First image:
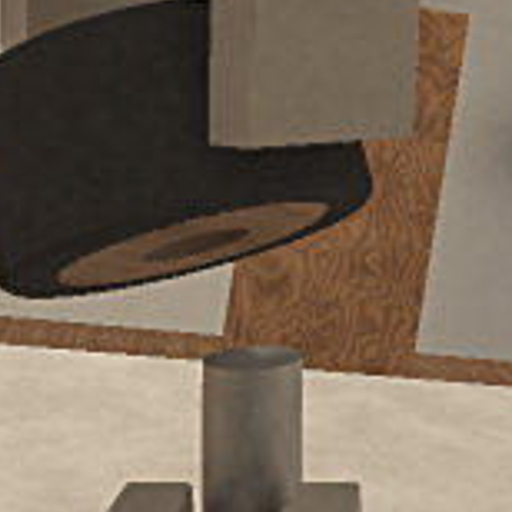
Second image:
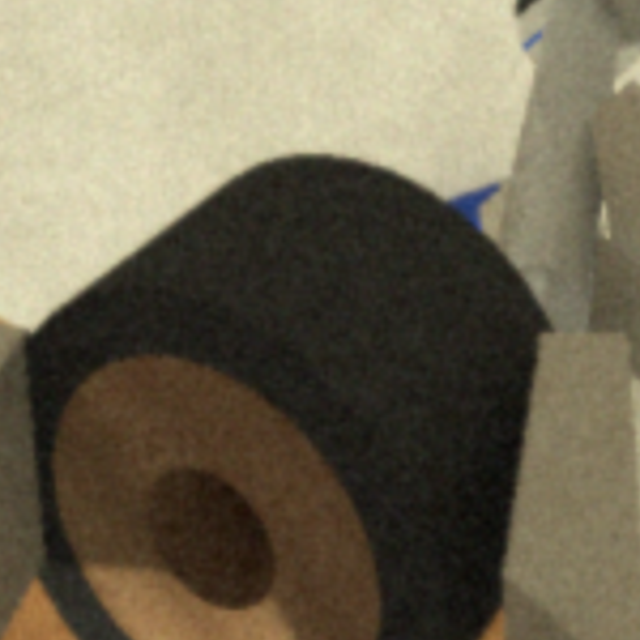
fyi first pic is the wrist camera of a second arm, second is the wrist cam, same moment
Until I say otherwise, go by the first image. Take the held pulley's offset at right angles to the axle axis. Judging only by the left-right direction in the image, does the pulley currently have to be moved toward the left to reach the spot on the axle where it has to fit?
No
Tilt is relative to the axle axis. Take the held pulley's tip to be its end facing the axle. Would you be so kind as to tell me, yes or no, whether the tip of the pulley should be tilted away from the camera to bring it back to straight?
Yes
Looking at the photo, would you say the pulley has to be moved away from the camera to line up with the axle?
No
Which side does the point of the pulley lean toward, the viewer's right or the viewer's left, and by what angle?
The viewer's right, 13°
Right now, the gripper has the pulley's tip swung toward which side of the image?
Right
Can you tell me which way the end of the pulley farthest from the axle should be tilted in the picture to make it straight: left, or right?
Right
